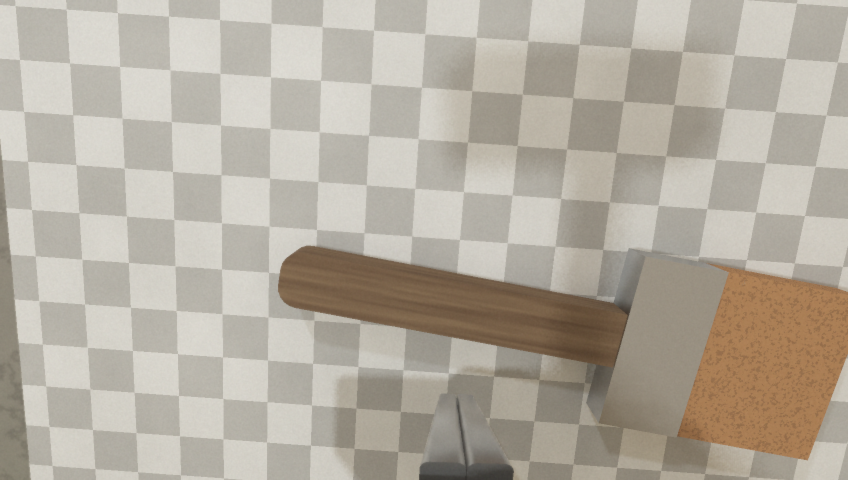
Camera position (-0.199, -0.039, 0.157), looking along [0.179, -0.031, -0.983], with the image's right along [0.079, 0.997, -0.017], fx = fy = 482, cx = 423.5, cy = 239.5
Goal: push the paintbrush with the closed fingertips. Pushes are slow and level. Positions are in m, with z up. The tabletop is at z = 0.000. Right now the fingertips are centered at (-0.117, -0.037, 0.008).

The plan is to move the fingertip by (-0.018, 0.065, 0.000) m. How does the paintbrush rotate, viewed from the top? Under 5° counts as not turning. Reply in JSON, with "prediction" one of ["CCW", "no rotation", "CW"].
{"prediction": "no rotation"}
